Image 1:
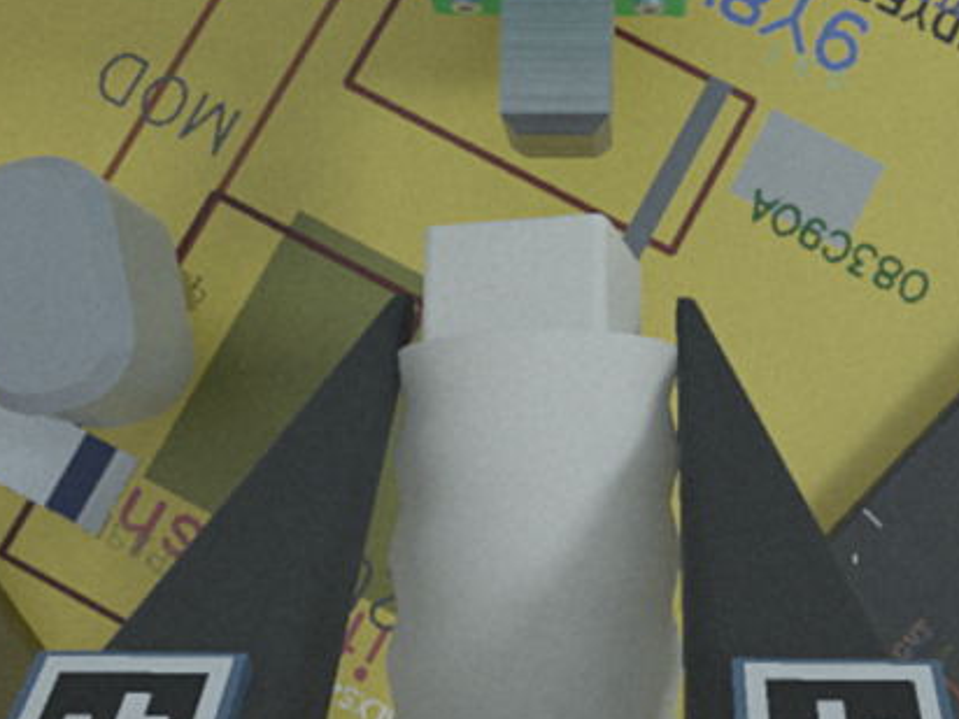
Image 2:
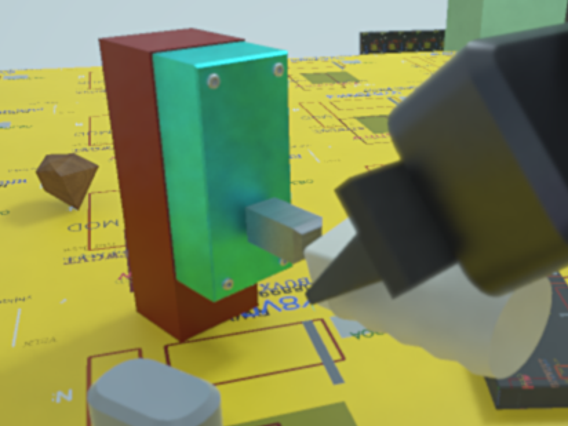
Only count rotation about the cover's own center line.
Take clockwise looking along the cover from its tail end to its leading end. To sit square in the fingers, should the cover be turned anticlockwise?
no
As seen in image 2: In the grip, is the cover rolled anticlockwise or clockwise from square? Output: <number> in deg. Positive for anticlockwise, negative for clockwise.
12
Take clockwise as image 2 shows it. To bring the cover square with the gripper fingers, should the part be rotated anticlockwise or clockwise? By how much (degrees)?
clockwise, 12°
